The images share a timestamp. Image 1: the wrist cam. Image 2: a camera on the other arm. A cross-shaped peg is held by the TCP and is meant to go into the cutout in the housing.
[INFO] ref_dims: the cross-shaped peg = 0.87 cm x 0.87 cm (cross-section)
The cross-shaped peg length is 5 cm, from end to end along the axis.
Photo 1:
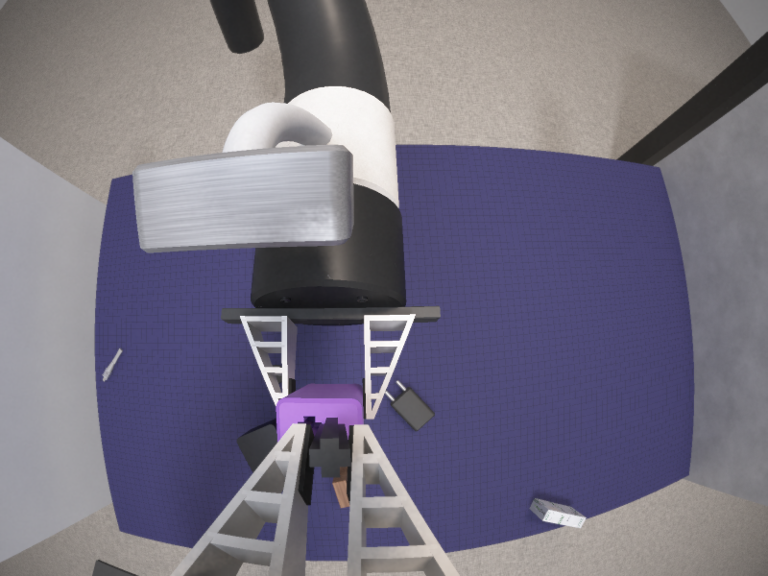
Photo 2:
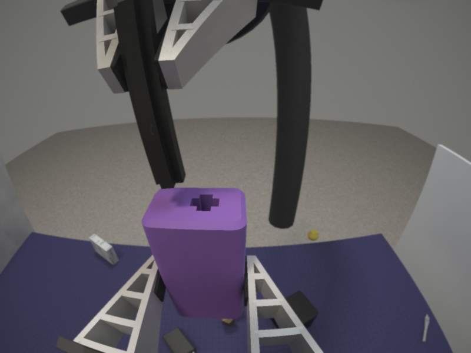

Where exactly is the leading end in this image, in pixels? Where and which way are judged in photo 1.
(332, 429)

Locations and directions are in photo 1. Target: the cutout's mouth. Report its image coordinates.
(309, 427)

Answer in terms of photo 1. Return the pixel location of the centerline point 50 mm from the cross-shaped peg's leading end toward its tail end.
(330, 457)

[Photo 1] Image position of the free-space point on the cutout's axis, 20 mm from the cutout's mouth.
(300, 440)

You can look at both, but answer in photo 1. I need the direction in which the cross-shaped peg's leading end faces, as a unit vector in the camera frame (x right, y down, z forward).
[-0.13, 0.27, 0.95]

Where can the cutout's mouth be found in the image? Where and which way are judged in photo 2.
(204, 202)

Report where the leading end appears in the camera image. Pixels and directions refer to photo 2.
(171, 179)

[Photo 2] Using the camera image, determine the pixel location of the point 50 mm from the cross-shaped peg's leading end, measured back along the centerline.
(133, 4)

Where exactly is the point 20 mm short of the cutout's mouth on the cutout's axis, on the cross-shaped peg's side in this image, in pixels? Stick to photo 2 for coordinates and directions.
(200, 143)

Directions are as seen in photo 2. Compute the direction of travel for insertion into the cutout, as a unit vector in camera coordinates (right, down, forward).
[0.00, 0.87, 0.49]

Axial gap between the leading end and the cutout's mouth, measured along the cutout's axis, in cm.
0.92 cm

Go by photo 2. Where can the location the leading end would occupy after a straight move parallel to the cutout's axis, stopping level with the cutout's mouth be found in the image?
(175, 204)

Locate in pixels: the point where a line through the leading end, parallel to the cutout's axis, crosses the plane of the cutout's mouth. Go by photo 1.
(334, 424)

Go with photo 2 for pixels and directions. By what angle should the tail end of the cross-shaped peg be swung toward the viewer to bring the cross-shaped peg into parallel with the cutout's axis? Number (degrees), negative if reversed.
-4

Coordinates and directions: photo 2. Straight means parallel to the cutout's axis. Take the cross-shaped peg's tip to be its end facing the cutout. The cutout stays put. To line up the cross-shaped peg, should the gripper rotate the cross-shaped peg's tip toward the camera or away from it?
Rotate the tip 4° toward the camera.

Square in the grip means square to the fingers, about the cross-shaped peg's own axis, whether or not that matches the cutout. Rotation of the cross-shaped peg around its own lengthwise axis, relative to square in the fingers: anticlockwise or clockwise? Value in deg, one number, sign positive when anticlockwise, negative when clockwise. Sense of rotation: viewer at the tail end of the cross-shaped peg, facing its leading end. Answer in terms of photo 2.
0

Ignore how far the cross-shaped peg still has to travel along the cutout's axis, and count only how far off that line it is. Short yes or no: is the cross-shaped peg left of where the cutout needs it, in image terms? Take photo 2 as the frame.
Yes

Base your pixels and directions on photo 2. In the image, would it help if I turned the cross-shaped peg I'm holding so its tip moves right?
No

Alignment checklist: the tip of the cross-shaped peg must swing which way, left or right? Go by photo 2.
left

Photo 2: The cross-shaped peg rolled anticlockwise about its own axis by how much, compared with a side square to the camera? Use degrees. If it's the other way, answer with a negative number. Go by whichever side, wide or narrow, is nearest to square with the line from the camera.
-23

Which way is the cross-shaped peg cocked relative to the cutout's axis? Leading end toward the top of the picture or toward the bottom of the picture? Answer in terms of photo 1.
down

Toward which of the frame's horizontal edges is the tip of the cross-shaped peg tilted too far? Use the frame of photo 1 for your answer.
Toward the bottom edge
